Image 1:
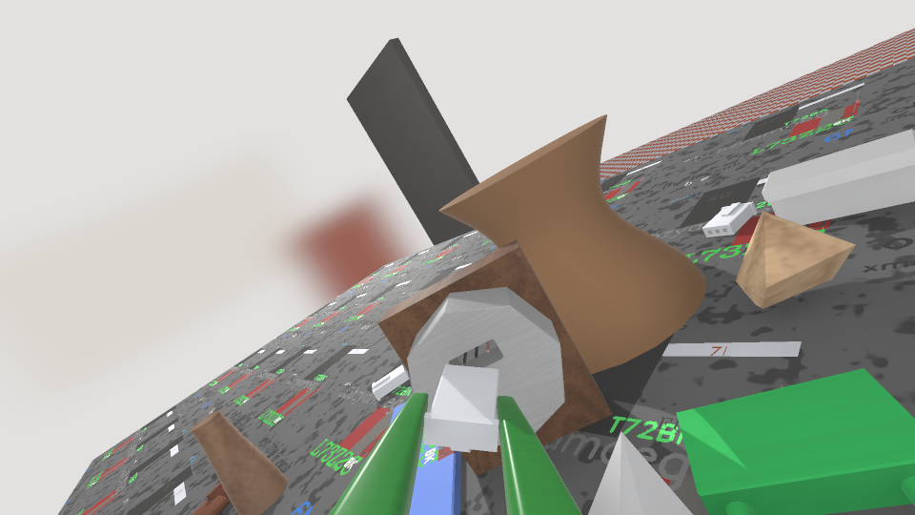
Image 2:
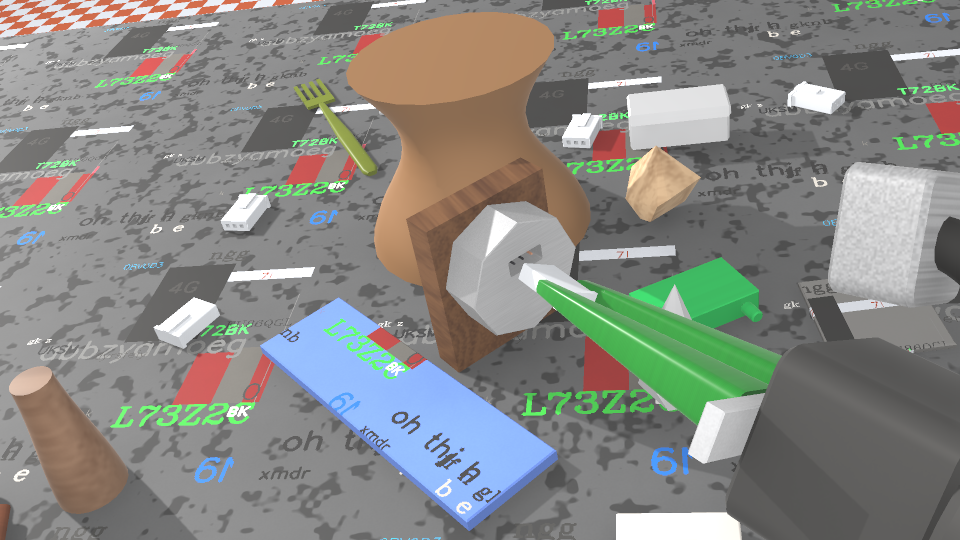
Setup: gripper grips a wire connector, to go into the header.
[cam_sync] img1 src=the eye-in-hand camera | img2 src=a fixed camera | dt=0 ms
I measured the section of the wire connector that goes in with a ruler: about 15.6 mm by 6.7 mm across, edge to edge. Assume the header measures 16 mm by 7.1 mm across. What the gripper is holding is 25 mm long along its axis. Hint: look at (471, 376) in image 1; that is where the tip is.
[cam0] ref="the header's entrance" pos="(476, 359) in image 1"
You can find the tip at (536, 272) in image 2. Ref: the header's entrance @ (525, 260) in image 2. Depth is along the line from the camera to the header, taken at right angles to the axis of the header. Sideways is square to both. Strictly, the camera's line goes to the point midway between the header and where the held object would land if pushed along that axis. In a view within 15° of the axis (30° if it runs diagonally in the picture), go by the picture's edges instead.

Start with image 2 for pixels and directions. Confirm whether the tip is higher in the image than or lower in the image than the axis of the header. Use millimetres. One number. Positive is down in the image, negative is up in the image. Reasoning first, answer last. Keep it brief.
Tip at (536, 272), header at (525, 260)
Gap along the axis ≈ 8.0 mm
Pushed straight in, it lands at (522, 263)
Its miss has a component of 4.2 px down in the image
Scale that way ≈ 2.64 px/mm
Offset = 4.2 / 2.64 = 1.6 mm
So: 1.6

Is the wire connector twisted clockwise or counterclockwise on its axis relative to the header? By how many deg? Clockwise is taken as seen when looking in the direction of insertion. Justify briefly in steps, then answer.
Across its tip, its midline runs from (533, 280) to (539, 263)
Matched to the header, that would run from (537, 279) to (535, 264)
So it's rolled about 32° clockwise
So: 32 degrees clockwise

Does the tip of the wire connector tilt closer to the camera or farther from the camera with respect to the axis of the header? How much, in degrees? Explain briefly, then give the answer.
If it were straight, the wire connector would be seen about 49° from end-on
It's seen about 46° from end-on
Its rear end leans 49 - 46 = 3° closer to the camera, so its tip points farther from the camera
So: 3 degrees farther

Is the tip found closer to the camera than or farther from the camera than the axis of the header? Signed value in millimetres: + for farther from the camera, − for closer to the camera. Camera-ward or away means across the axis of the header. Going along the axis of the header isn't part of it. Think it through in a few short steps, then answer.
Image 2: tip at (536, 272), header at (525, 260)
Image 1: tip at (471, 376), header at (476, 359)
Let g be the gap along the axis, d the offset away from image 2's camera, and s the offset downward in image 2
s ≈ 1.6 mm
In image 2 it looks 5.6 mm out along the axis: 0.74 g + 0.67 d = 5.6
In image 1 it looks -1.0 mm across the axis (right is positive): 0.94 d - 0.34 s = -1.0
Solving: g = 8.0 mm, d = -0.5 mm
So: -0.5
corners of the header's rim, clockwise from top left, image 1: (447, 361), (493, 338), (504, 357), (459, 379)
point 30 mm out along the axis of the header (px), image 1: (472, 420)
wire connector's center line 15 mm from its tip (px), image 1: (465, 408)
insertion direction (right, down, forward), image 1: [0.05, -0.22, 0.97]
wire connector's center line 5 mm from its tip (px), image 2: (544, 277)
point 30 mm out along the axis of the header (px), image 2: (578, 293)
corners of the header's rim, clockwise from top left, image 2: (508, 262), (540, 243), (542, 258), (510, 277)
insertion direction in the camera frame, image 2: [-0.60, -0.40, 0.70]
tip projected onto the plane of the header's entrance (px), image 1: (472, 363)
